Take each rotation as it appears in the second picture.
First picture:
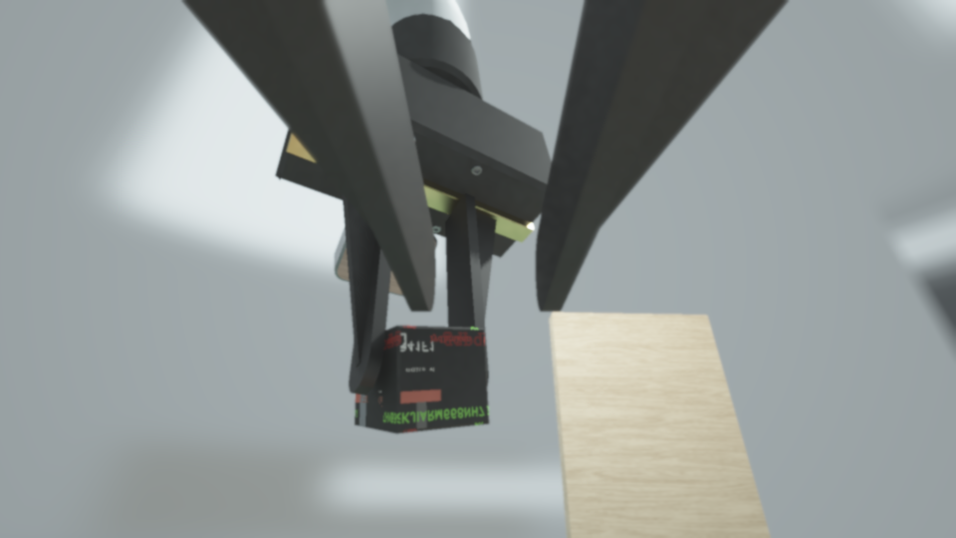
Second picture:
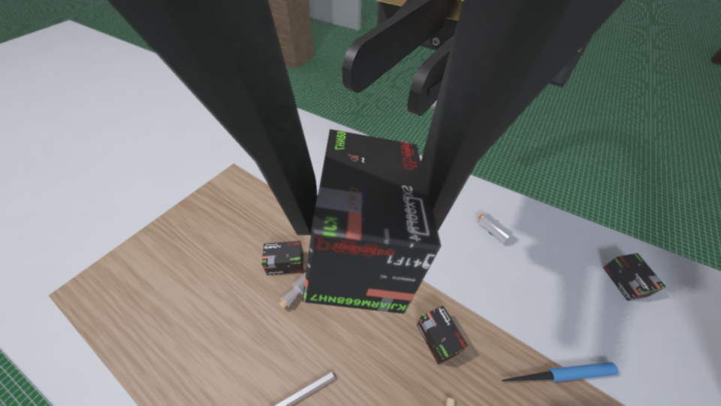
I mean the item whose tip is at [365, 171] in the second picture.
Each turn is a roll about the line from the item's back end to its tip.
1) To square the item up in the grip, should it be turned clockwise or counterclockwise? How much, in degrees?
11.7° counterclockwise
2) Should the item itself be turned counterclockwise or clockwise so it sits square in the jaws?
Counterclockwise
